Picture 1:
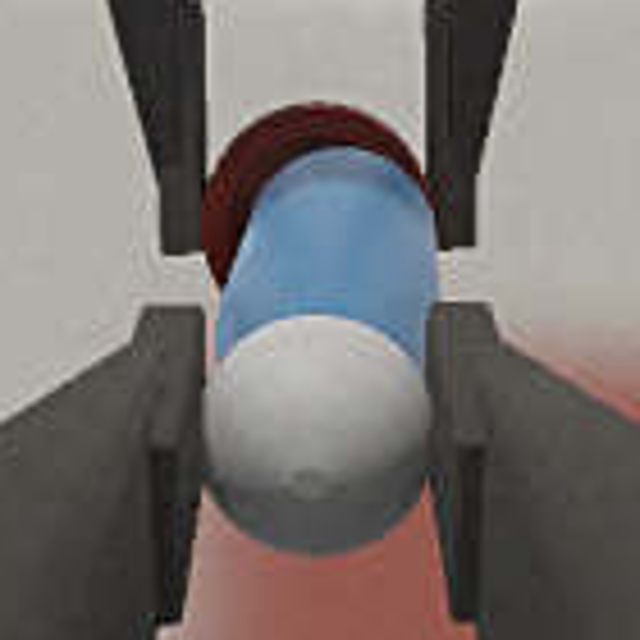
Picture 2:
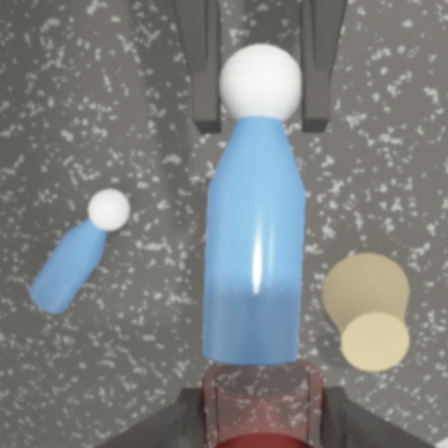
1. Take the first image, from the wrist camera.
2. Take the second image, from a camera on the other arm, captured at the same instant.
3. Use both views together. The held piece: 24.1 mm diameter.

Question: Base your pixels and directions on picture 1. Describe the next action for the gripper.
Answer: Swing the held piece's rear end 2.8° right and 10.9° up in the image, pivoting on its leading end. Move the held piece 3 mm left and 1 mm up in the image. Then guide it straight in.
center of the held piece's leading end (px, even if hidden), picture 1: (342, 238)
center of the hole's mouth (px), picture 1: (318, 227)
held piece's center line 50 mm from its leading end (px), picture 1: (325, 365)
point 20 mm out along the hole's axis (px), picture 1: (318, 237)
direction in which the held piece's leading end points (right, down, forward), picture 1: [0.08, -0.26, 0.96]
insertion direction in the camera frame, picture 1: [0.03, -0.08, 1.00]
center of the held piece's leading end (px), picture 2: (249, 357)
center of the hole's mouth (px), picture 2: (262, 375)
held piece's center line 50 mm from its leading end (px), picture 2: (258, 159)
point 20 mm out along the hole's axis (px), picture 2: (261, 299)
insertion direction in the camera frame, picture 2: [0.01, 0.94, 0.35]
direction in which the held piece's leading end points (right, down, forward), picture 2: [-0.04, 0.99, 0.16]
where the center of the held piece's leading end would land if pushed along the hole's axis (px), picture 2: (250, 373)
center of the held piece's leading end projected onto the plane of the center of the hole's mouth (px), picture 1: (341, 236)
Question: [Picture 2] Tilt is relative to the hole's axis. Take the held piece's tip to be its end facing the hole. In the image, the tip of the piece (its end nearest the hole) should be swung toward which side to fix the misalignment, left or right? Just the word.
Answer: right
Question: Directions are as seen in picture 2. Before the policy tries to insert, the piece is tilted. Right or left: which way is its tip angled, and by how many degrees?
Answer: Left, 3.1 degrees
